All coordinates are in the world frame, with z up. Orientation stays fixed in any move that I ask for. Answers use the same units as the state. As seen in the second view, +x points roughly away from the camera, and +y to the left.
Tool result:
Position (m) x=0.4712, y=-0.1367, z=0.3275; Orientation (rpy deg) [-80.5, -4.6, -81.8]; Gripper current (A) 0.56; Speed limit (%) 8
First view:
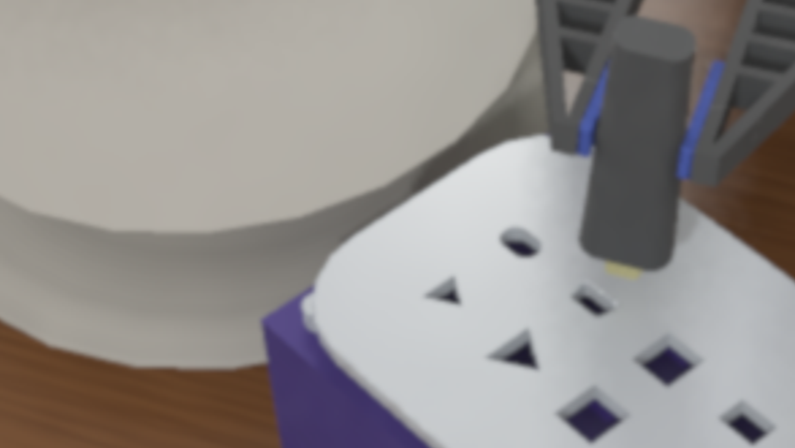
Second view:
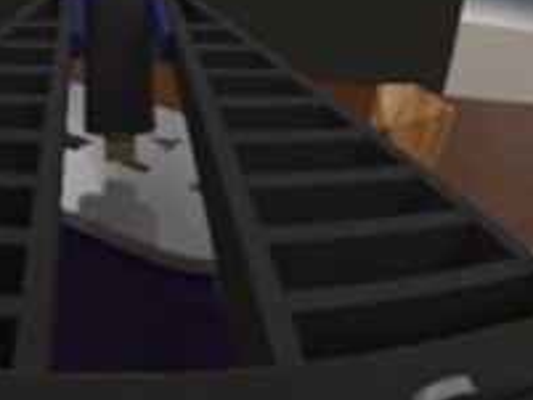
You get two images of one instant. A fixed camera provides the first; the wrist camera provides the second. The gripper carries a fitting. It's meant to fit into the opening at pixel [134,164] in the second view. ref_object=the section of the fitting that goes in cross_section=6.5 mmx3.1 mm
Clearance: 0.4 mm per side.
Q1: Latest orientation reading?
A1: [-80.5, -4.6, -81.8]
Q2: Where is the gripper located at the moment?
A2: x=0.4712, y=-0.1367, z=0.3275
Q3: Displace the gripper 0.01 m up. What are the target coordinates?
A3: x=0.4712, y=-0.1367, z=0.3375
